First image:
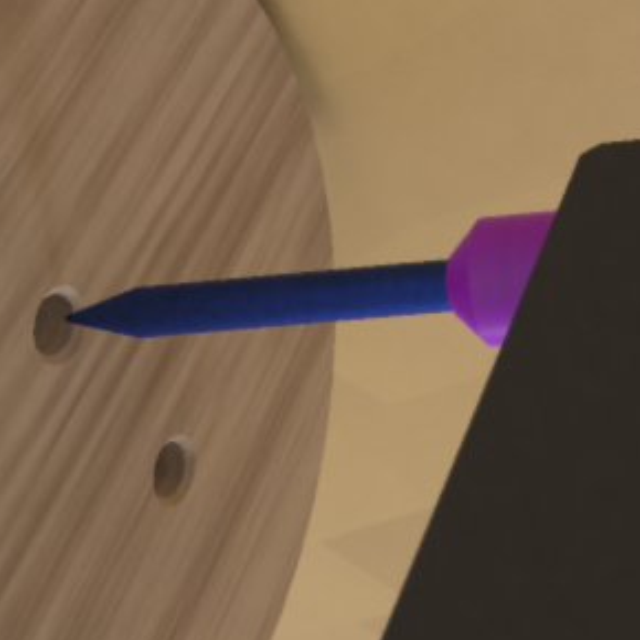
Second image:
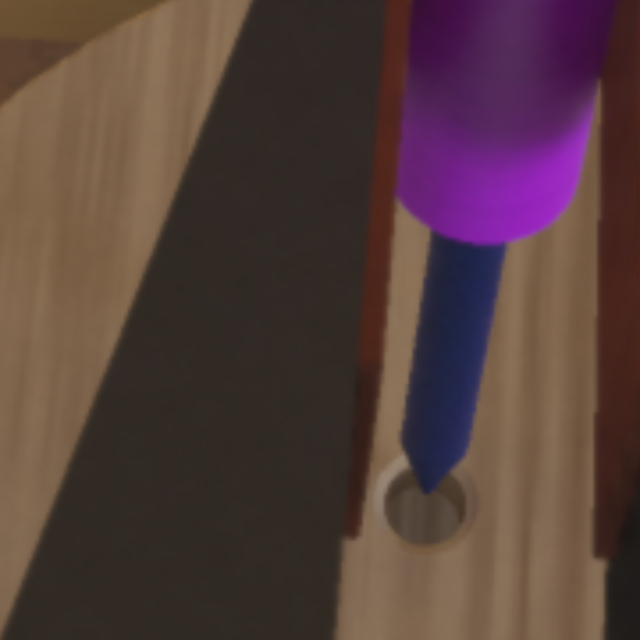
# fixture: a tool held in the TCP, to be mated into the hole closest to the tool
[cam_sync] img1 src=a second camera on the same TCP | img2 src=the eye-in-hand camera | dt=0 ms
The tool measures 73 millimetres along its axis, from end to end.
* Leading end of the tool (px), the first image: (67, 318)
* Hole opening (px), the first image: (60, 325)
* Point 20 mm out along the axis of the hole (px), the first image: (358, 359)
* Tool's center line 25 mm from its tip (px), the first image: (469, 283)
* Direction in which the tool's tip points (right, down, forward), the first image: [-0.98, 0.09, 0.15]
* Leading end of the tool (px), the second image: (426, 489)
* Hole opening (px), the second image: (425, 501)
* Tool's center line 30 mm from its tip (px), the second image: (492, 100)
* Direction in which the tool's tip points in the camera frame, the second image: [-0.11, 0.66, 0.74]
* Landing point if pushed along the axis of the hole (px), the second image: (426, 490)
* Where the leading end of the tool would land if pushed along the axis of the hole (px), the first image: (64, 318)
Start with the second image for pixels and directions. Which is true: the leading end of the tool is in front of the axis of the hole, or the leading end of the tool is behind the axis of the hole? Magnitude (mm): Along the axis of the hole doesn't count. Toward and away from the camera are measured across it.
0 mm
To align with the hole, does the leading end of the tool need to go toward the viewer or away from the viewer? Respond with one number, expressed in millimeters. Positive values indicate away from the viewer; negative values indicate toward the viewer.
0
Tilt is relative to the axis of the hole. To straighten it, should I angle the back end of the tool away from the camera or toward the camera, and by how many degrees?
Toward the camera, 13 degrees
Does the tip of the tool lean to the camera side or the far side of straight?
It leans to the camera side, by 13°.
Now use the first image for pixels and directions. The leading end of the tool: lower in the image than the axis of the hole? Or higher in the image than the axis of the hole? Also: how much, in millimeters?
0 mm
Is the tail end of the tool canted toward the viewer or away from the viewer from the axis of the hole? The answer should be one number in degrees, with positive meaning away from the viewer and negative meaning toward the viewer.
+7
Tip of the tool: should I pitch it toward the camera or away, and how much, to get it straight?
Away, 7°
